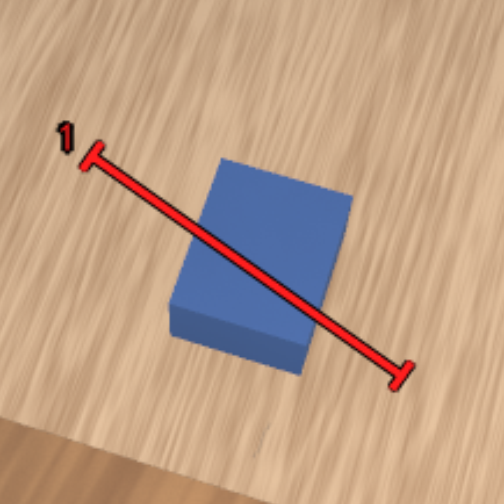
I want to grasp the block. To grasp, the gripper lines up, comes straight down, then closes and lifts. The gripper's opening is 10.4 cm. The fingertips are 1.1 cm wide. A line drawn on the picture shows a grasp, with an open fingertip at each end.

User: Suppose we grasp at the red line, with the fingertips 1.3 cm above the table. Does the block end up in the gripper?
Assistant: Yes
